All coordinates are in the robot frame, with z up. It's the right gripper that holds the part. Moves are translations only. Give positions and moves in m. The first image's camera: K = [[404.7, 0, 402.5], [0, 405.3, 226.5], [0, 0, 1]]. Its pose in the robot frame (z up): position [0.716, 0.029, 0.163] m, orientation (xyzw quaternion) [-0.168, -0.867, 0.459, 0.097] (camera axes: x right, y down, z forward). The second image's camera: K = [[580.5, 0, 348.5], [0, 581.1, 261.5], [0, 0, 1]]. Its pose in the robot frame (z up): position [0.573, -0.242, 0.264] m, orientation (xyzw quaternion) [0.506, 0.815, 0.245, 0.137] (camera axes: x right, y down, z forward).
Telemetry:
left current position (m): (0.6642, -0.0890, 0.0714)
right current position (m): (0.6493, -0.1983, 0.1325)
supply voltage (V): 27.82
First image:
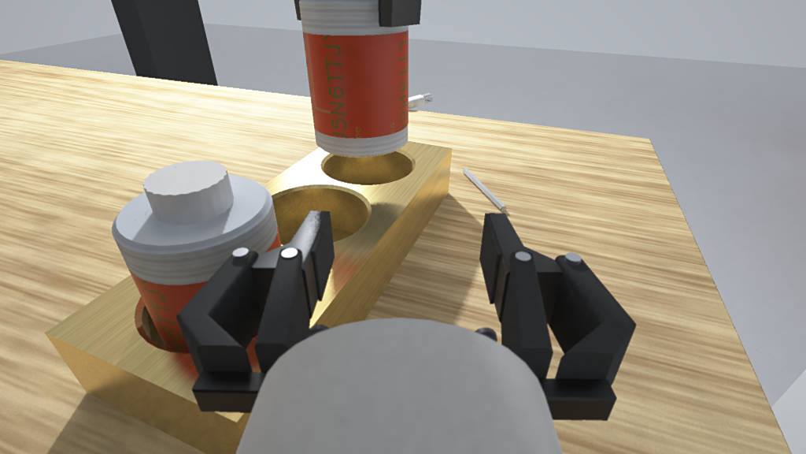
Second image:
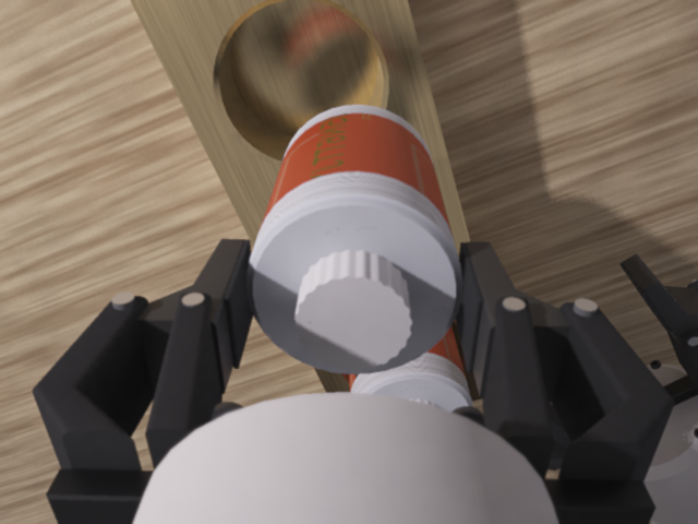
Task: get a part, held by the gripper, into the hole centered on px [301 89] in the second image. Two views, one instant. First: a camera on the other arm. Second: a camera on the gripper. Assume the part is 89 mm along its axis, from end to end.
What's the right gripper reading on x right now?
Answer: 0.6493

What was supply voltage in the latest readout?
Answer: 27.82 V

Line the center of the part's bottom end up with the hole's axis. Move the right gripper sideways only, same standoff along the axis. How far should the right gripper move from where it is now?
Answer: (-0.0125, -0.0295, 0.0000)

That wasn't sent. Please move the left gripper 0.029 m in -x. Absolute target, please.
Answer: (0.6352, -0.0890, 0.0714)
